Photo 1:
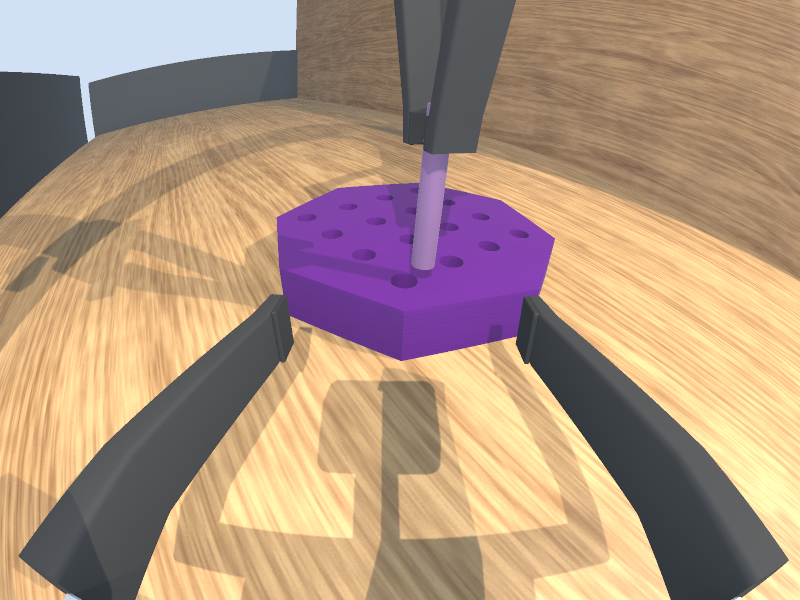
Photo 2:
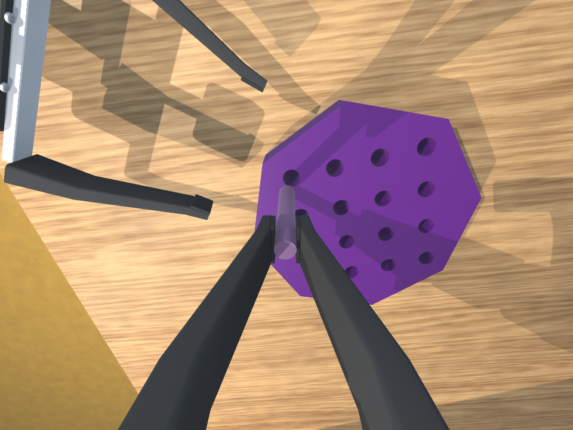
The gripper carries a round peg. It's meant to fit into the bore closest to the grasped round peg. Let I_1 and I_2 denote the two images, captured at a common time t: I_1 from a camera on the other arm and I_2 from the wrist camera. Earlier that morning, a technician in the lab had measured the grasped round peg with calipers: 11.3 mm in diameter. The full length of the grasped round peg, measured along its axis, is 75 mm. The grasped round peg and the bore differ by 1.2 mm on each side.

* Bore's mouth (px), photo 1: [404, 280]
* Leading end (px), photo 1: [422, 264]
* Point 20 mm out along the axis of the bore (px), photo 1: [406, 244]
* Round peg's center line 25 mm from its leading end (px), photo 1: [428, 215]
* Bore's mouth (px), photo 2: [291, 178]
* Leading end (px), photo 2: [286, 192]
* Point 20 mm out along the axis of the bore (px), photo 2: [292, 186]
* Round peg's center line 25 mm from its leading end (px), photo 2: [286, 206]
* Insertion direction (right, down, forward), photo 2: [0.00, -0.44, 0.90]
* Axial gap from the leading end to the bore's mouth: 9.8 mm
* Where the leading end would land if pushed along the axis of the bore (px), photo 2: [286, 187]
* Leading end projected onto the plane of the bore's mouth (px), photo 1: [421, 281]
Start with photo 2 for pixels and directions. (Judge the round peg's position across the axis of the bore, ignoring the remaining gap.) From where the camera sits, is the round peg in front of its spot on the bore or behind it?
behind
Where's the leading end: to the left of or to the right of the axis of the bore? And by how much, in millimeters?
Left, 4.0 mm
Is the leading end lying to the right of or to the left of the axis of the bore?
Left
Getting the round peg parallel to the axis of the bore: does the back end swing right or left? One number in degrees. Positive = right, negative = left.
1
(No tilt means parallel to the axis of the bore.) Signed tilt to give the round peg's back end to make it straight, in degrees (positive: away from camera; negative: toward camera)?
-2°
